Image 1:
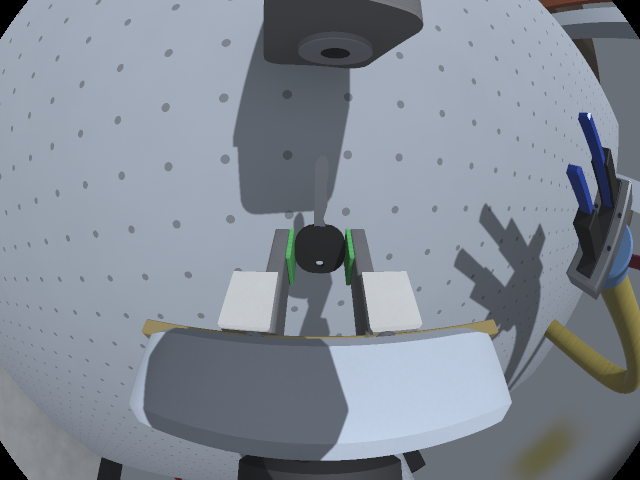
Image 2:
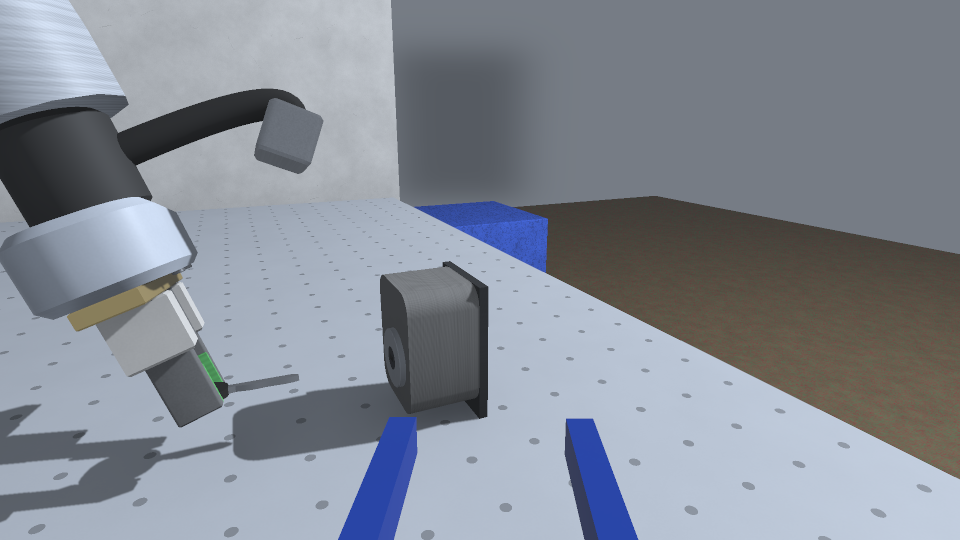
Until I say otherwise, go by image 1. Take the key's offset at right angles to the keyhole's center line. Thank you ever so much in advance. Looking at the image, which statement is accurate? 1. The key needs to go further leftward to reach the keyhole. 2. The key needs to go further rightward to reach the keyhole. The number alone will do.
2
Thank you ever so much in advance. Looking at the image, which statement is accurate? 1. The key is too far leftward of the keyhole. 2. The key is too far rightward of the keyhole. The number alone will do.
1
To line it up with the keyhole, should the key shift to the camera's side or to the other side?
the camera's side
